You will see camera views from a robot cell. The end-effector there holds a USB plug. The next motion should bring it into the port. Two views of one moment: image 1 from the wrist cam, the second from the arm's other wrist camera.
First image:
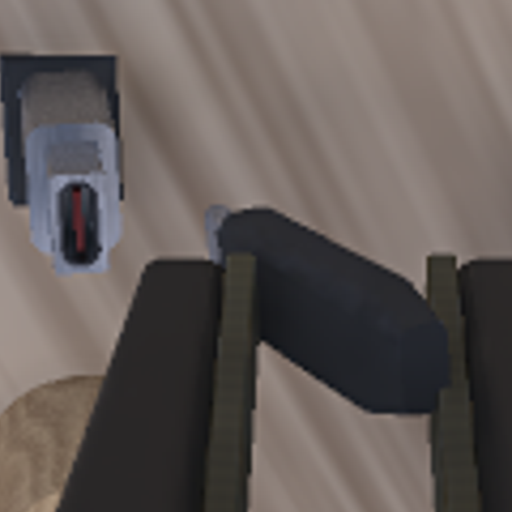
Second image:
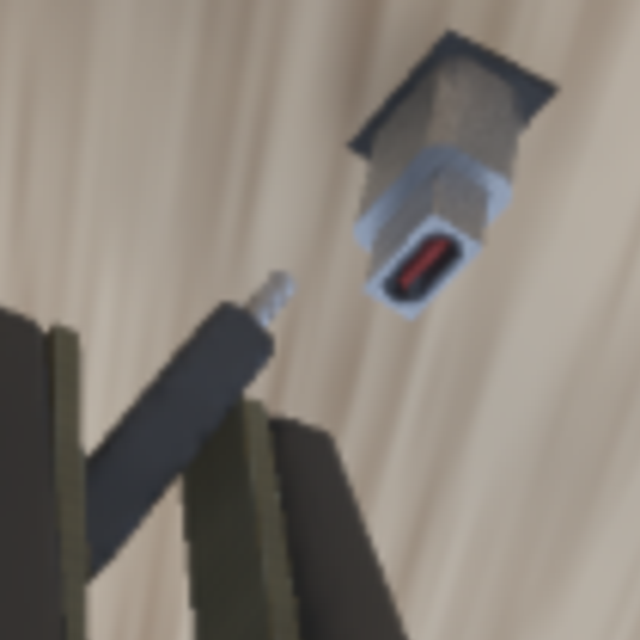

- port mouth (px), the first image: [79, 224]
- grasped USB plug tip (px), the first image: [218, 244]
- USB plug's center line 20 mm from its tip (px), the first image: [316, 304]
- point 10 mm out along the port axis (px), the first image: [87, 273]
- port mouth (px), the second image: [422, 268]
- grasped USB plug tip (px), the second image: [270, 296]
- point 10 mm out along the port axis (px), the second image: [409, 344]
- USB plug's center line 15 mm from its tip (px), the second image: [179, 408]
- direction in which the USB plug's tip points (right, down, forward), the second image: [0.51, -0.47, 0.72]
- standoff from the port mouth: 11 mm
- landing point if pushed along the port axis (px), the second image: [291, 214]
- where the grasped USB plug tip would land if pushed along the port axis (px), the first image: [201, 192]
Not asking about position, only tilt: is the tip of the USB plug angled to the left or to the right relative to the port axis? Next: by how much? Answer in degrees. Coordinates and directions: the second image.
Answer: 19 degrees right
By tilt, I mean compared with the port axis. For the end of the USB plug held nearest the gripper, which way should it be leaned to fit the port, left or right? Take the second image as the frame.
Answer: right
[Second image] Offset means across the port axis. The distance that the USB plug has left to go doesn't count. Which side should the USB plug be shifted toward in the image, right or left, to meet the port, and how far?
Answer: Right, 13 mm
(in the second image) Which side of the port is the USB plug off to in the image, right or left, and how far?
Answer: Left, 13 mm
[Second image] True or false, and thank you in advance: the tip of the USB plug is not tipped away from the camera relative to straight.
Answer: True
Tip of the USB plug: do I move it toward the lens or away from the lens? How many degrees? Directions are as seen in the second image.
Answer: Away from the lens, 4°
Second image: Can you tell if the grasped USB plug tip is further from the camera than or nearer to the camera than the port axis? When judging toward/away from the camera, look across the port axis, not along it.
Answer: nearer
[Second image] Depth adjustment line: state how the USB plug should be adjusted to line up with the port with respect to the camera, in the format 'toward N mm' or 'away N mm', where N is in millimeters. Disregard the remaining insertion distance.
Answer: away 3 mm
